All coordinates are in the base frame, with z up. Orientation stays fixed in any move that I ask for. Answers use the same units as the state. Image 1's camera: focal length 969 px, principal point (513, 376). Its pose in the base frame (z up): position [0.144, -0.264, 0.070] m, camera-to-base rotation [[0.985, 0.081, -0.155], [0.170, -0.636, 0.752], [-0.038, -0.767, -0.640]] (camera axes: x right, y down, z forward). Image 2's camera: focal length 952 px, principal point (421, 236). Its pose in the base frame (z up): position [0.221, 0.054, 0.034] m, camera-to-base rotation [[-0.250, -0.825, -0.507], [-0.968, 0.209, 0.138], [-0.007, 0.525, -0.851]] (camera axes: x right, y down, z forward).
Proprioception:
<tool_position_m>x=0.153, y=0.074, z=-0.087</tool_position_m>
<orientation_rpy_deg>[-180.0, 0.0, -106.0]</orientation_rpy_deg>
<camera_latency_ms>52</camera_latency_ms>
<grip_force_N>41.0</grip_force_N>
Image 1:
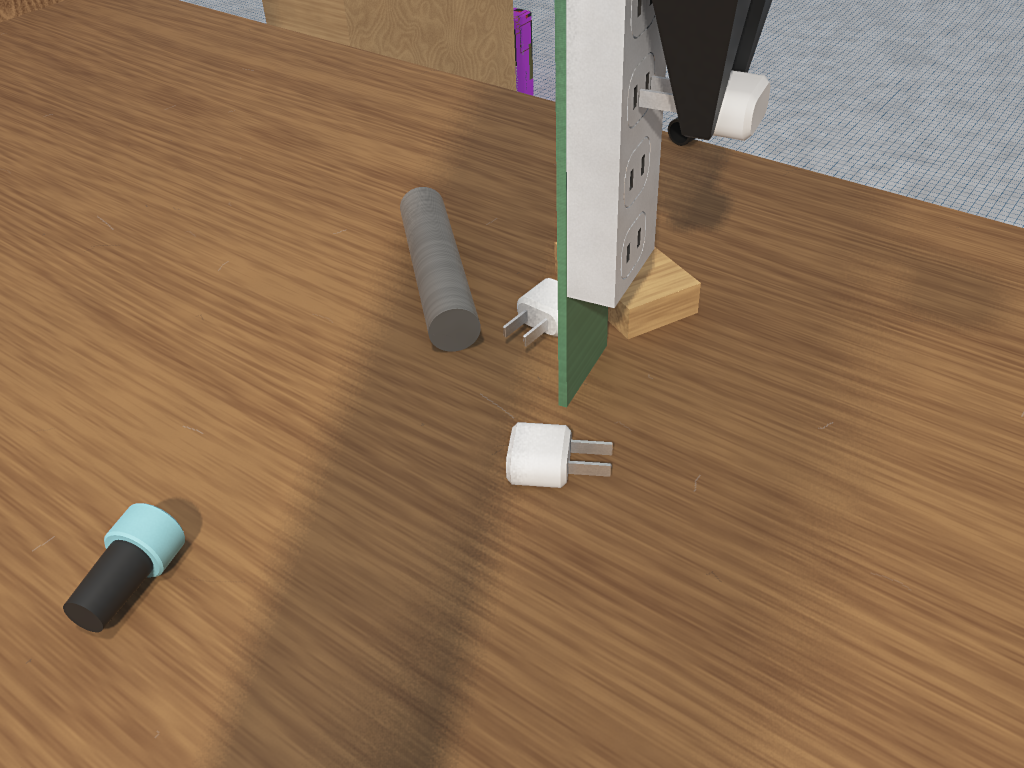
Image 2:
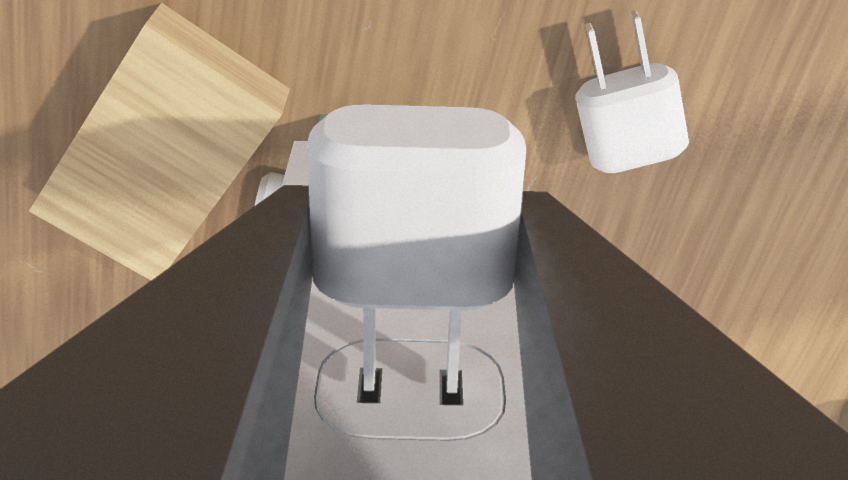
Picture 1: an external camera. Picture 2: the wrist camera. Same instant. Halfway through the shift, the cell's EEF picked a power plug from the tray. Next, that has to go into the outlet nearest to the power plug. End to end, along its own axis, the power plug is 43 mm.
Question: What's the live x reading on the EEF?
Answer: 0.153 m
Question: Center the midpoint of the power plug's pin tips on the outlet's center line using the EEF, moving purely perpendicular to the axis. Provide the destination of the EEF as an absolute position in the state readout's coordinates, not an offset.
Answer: x=0.153, y=0.074, z=-0.087
